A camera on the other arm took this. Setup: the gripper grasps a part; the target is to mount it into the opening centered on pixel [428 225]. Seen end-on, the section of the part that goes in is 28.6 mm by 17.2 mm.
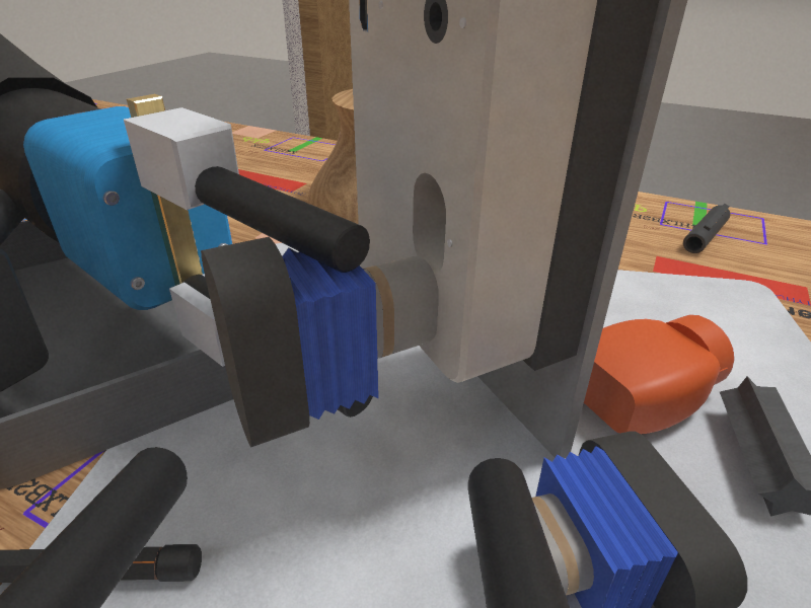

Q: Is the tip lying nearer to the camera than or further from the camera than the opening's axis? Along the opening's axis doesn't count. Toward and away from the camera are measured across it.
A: further

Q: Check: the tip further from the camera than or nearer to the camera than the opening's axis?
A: further

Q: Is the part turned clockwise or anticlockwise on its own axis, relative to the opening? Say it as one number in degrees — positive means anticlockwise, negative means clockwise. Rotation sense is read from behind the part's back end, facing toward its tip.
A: 0
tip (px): (424, 299)
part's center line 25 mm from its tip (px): (348, 320)
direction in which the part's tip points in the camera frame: [0.89, -0.25, 0.39]
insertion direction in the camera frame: [0.89, -0.25, 0.39]
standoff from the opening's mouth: 0.1 mm
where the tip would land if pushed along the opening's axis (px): (424, 299)
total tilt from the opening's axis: 0°
